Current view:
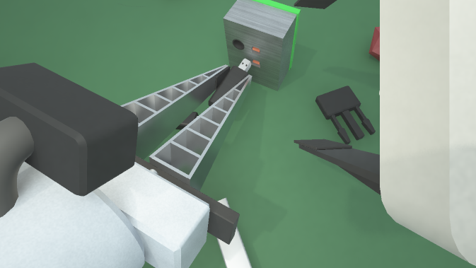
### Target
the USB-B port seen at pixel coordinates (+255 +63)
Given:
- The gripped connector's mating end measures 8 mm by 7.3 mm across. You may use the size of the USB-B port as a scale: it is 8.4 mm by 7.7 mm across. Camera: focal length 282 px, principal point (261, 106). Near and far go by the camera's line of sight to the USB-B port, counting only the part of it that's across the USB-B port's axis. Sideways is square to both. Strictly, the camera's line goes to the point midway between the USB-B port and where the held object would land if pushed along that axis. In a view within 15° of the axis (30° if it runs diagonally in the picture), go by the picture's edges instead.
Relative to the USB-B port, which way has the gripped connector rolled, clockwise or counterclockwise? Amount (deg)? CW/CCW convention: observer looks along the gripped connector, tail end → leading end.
Unclear from this view: somewhere between 25° clockwise and 19° counterclockwise. I'd look again from closer, or from another side.
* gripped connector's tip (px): (247, 61)
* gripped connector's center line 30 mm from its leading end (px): (229, 88)
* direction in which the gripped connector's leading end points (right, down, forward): [0.46, -0.78, 0.43]
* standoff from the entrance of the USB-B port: 2.9 mm
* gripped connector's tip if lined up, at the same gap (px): (254, 65)
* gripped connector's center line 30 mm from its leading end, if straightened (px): (230, 87)
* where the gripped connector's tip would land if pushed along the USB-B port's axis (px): (248, 59)
